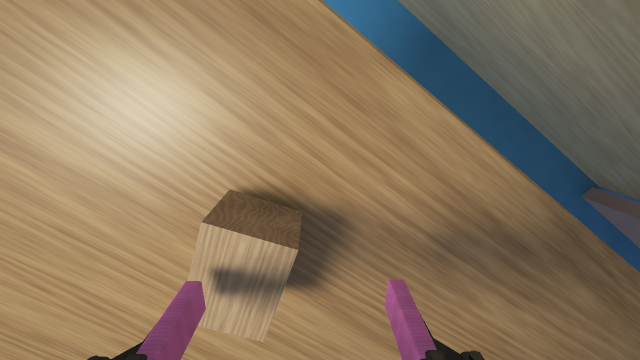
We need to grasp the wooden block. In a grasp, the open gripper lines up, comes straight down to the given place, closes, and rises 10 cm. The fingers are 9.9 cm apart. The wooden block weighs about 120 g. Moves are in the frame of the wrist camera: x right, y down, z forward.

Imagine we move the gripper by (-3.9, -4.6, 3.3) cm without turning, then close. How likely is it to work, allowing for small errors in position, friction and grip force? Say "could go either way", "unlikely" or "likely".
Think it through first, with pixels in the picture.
Open fingertips: (167, 204) and (316, 204)
Their height above the table: 1.6 cm
Way in: clear.
The fingers overlap it by 3.5 cm from their tips.
They meet a corner or a slope.
That's too steep for friction to hold.
Answer: unlikely
